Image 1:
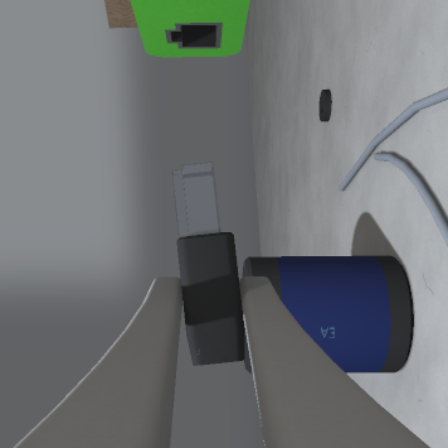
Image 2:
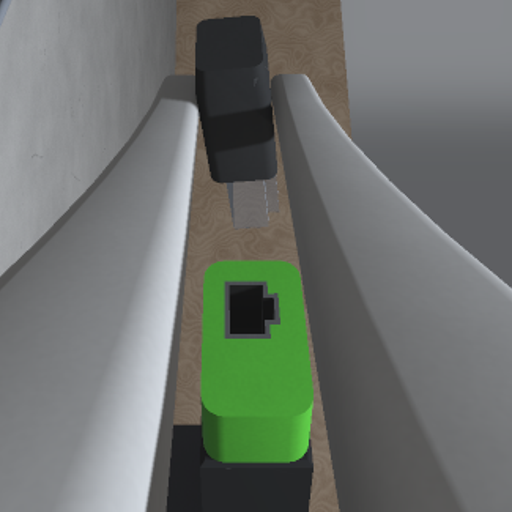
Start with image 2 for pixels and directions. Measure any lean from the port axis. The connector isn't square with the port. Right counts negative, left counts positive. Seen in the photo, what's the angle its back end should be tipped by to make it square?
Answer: -5.4°
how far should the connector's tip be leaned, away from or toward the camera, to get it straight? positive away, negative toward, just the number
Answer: -7.4°
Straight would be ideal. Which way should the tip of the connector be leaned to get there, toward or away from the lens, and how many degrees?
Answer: Toward the lens, 7.4°
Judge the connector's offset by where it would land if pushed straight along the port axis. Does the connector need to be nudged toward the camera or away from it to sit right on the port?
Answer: Toward it
